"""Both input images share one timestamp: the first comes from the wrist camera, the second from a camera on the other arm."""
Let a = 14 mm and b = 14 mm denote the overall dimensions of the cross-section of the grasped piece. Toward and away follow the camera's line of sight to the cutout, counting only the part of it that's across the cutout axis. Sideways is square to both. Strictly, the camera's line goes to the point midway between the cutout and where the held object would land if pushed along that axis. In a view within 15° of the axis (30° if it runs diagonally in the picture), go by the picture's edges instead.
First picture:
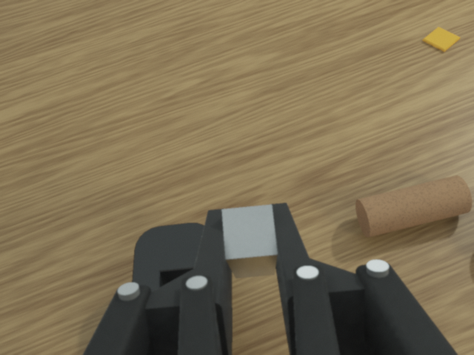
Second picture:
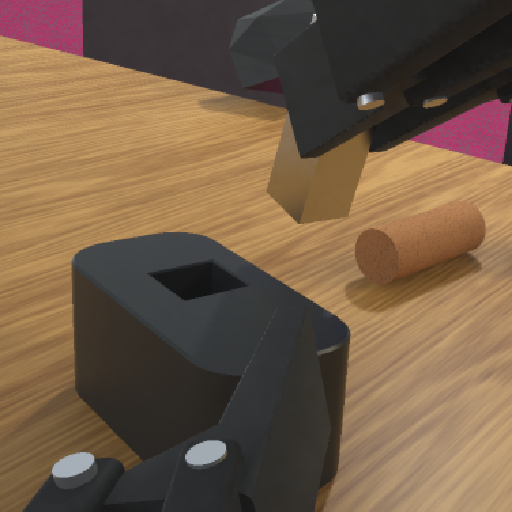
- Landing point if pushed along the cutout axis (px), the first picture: [255, 268]
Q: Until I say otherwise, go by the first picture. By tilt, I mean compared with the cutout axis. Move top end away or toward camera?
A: away
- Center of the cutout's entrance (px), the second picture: [199, 279]
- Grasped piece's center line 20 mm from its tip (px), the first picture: [251, 247]
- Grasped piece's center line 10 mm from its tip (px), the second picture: [317, 168]
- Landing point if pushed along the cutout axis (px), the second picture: [304, 246]
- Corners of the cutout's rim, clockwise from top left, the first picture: [159, 271], [197, 267], [197, 305], [158, 309]
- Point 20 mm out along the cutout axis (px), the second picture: [201, 190]
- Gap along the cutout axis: 10.8 mm
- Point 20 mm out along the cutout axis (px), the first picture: [165, 268]
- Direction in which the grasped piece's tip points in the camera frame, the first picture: [0.06, 0.33, 0.94]
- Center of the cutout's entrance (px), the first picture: [178, 287]
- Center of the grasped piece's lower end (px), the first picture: [253, 257]
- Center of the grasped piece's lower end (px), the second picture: [307, 204]
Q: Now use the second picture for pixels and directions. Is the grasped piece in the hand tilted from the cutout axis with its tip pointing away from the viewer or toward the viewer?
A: Away
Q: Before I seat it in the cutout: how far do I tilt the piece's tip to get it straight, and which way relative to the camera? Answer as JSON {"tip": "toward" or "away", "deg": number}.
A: {"tip": "toward", "deg": 11}
